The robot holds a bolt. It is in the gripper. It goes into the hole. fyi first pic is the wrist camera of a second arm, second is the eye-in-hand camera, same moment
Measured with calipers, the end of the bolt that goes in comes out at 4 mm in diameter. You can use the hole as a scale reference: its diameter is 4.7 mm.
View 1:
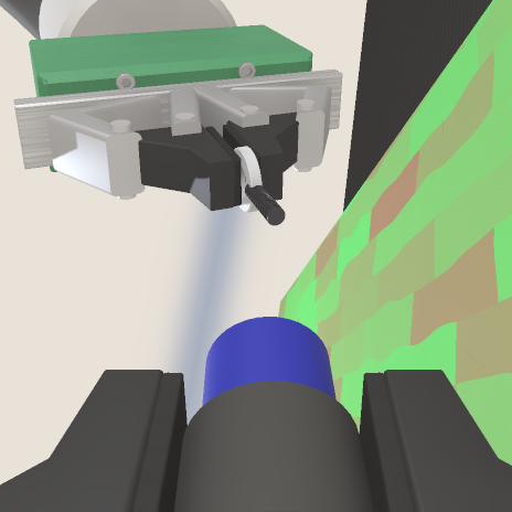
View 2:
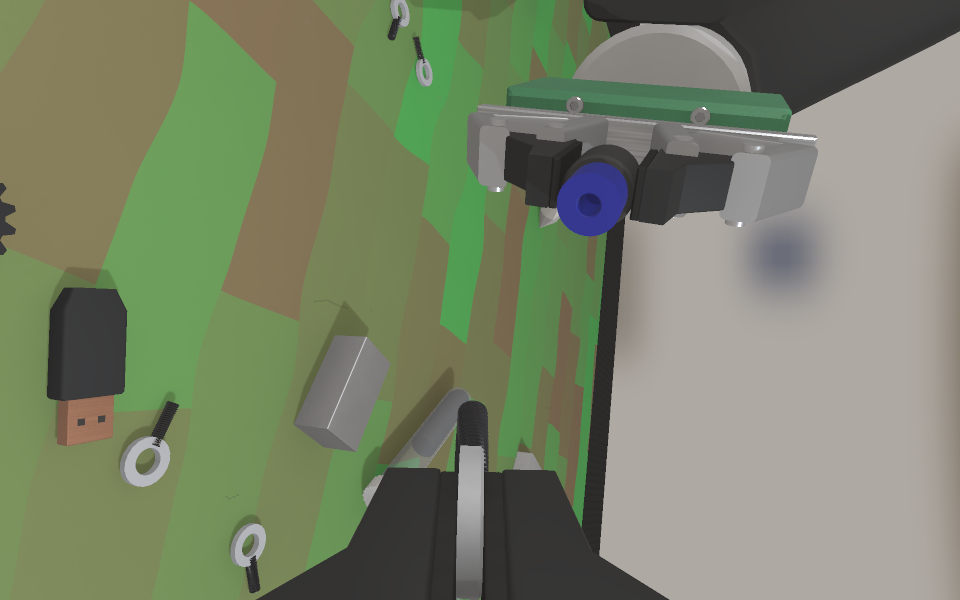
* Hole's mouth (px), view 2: (588, 205)
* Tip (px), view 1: (276, 217)
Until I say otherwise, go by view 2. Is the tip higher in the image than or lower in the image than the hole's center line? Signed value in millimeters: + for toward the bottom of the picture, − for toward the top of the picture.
12.5
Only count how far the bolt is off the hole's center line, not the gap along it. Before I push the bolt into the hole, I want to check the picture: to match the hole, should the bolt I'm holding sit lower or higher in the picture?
higher
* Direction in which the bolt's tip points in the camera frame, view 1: [0.37, 0.41, -0.83]
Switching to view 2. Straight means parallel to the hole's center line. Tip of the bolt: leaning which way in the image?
Left
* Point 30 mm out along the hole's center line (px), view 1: (262, 228)
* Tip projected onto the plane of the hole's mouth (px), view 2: (566, 260)
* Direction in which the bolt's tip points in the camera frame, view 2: [0.00, -0.43, 0.90]
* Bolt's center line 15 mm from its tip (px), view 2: (470, 496)
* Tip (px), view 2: (472, 412)
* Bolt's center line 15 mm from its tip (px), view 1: (250, 185)
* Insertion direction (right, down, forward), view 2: [0.34, -0.40, 0.85]
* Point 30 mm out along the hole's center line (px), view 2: (554, 255)
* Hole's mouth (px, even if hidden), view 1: (267, 367)
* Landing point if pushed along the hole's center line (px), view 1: (297, 452)
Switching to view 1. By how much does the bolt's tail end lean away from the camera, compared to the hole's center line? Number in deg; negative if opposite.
-2
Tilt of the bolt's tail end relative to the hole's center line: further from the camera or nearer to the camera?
Nearer
